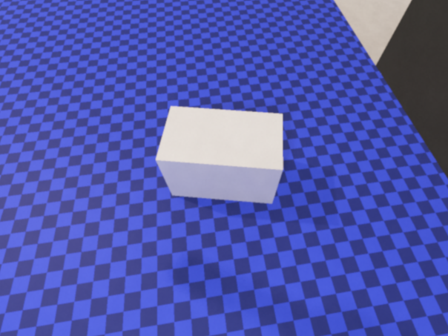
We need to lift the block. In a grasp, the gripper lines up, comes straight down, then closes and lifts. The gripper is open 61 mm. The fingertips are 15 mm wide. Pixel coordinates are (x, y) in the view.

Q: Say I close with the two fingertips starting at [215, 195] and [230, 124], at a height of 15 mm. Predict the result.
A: It's held firmly, and lifts cleanly.
